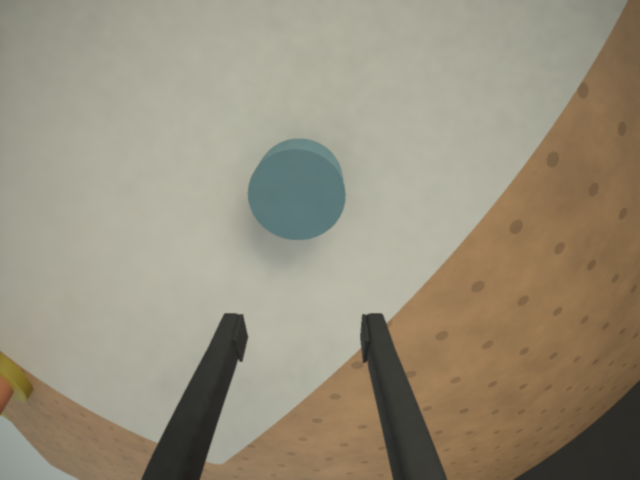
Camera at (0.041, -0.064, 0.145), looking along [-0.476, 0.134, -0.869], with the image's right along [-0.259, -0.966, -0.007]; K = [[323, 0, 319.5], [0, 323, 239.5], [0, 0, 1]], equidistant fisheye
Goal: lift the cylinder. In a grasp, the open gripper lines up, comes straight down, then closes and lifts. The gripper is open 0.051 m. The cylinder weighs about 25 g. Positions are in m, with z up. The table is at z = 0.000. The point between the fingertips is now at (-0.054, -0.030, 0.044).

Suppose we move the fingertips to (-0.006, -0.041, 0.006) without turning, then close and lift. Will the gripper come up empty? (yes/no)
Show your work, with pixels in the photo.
Open fingertips: (245, 188) and (354, 186)
Their height above the table: 0.006 m
Way in: clear.
The fingers overlap it by 0.016 m from their tips.
Width at the pads: 0.040 m
Once gripped, the pads press on it head-on.
Weight: about 25 g
Center of mass: (297, 188), 0.001 m horizontally from the middle of where it's gripped
The pads can hold that.
Answer: no

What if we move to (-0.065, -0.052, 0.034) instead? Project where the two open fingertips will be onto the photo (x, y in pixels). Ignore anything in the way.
(301, 319) and (407, 316)

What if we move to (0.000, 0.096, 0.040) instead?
(29, 272) and (86, 276)

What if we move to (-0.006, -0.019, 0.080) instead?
(132, 300) and (298, 306)

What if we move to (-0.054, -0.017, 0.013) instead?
(234, 288) and (330, 288)

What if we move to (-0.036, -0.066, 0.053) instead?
(312, 292) and (446, 288)

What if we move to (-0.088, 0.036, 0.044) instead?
(170, 378) and (253, 386)
